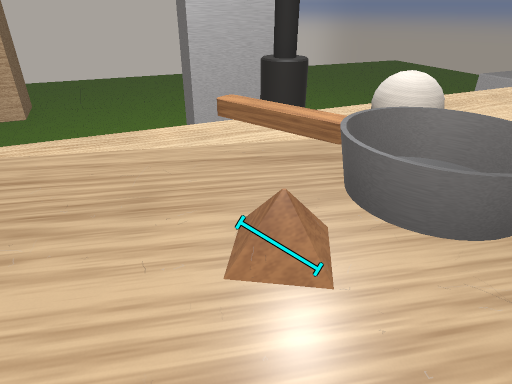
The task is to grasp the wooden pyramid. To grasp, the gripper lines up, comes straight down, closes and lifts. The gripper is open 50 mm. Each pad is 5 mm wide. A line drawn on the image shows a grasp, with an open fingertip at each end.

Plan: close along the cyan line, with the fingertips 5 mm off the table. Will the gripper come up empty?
Yes.

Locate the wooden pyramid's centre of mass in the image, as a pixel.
(281, 235)
